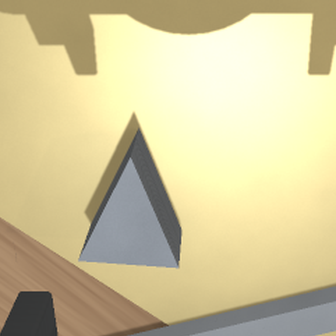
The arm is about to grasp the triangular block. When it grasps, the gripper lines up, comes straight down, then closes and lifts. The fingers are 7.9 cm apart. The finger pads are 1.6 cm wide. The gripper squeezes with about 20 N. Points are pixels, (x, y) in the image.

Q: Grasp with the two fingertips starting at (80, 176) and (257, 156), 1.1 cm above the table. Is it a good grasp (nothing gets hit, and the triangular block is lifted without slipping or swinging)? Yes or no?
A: Yes
